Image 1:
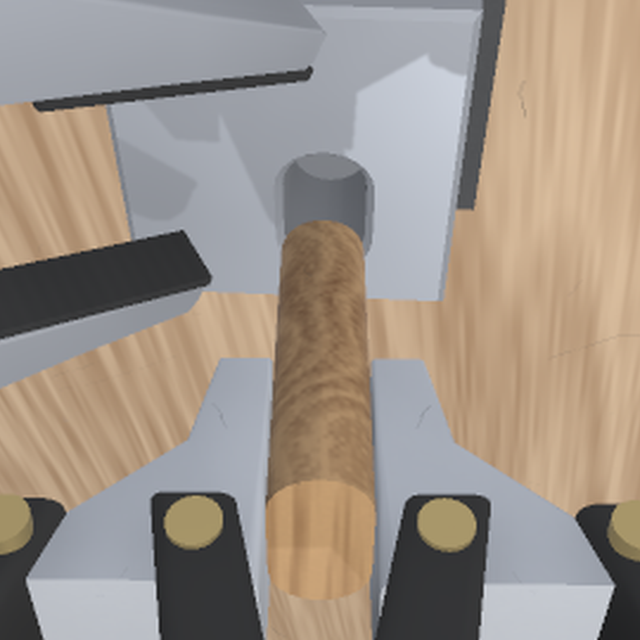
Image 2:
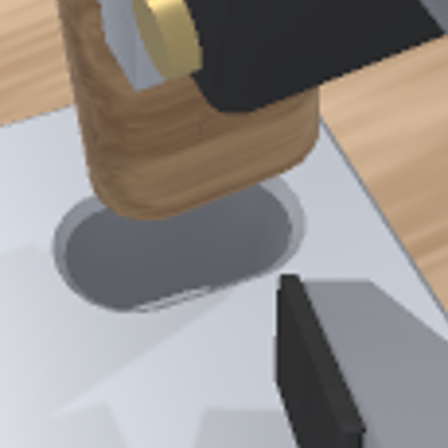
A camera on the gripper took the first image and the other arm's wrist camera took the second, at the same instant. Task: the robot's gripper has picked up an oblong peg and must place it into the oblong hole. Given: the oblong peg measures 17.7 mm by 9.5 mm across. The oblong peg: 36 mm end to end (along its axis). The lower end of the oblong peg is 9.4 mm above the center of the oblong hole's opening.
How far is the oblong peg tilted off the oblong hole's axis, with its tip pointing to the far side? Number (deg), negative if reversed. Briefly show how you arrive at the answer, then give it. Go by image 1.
If it were straight, the oblong peg would be seen about 48° from end-on
It's seen about 41° from end-on
Its rear end leans 48 - 41 = 7° to the near side, so its tip points to the far side
Answer: +7

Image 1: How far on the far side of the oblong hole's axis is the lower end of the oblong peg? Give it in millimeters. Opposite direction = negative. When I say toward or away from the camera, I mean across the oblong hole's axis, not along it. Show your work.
Image 1: tip at [322, 279], oblong hole at [324, 215]
Image 2: tip at [204, 148], oblong hole at [179, 233]
Let g be the gap along the axis, d the offset away from image 1's camera, and s the offset to the right in image 1
s ≈ 0.3 mm
In image 1 it looks 7.6 mm out along the axis: 0.7 g + 0.71 d = 7.6
In image 2 it looks 1.1 mm across the axis (right is positive): 0.9 d - 0.44 s = 1.1
Solving: g = 9.5 mm, d = 1.4 mm
Answer: +1.4

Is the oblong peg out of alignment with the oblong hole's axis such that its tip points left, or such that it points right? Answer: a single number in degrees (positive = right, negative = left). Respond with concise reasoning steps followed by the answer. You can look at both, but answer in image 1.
Tip at [322, 279]
30 mm back along its center line: [320, 489]
If it were straight, that would be at [306, 513]
The difference has a component of 12.3 px right
At about 10.57 px/mm, that's 12.3 / 10.57 = 1.2 mm
Its rear end leans asin(1.2 / 30) = 2° that way, so its tip points left
Answer: -2
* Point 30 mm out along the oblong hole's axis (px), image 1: [309, 421]
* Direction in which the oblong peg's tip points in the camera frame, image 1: [0.01, -0.60, 0.80]
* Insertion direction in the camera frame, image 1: [0.05, -0.70, 0.71]
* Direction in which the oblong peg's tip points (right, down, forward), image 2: [0.13, 0.56, 0.82]
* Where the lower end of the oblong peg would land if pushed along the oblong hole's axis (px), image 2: [194, 226]
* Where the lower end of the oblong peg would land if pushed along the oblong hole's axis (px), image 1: [326, 223]
